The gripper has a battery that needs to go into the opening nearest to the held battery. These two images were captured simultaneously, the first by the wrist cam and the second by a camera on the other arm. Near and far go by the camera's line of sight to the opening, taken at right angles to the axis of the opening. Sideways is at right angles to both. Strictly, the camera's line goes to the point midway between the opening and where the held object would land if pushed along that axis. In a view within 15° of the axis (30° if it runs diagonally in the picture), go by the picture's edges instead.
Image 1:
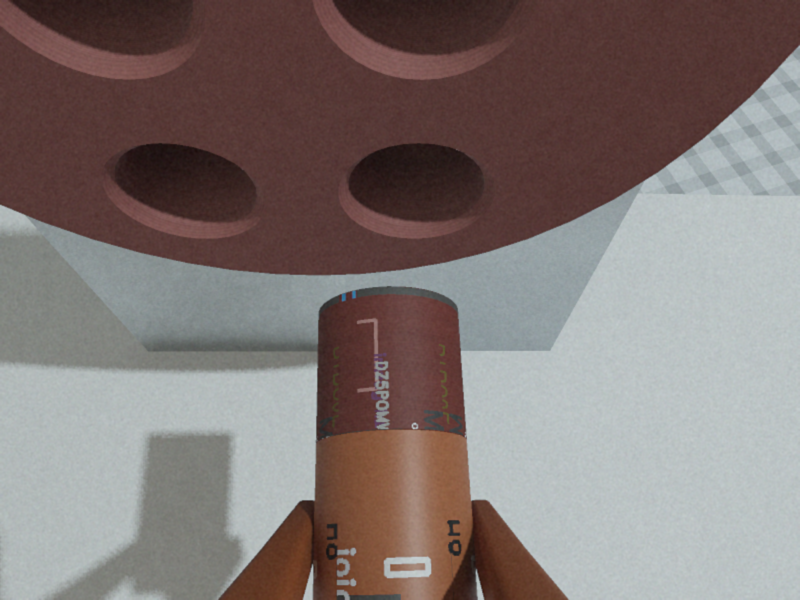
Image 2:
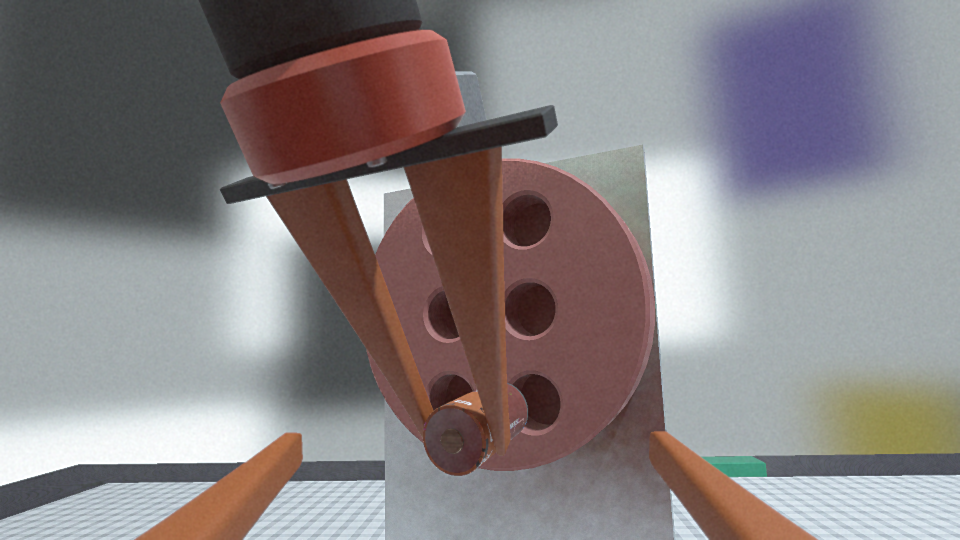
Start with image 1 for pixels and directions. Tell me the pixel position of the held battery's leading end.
(388, 312)
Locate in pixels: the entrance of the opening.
(416, 196)
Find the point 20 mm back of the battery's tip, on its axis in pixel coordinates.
(390, 419)
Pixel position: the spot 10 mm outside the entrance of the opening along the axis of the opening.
(417, 237)
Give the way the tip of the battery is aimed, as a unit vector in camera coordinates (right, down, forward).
[-0.03, -0.93, 0.38]
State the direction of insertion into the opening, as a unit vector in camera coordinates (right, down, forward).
[0.00, -0.89, 0.46]
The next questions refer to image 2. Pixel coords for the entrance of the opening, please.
(532, 402)
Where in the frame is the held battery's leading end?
(501, 409)
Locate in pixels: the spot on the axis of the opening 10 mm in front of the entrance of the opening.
(525, 405)
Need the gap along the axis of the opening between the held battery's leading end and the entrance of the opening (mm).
26.7
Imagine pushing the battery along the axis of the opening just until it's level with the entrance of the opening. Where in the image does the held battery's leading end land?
(521, 402)
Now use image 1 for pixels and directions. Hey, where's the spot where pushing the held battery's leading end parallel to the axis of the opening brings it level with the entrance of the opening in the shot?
(389, 196)
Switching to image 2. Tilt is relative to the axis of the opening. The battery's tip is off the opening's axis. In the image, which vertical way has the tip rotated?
Up
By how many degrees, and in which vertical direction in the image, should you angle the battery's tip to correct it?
5° down
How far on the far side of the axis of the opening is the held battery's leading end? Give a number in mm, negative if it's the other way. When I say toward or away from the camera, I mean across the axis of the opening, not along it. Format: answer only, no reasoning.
+5.3
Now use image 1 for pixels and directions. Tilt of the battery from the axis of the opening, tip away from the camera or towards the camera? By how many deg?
5° towards
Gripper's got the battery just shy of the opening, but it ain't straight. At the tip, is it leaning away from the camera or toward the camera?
Toward
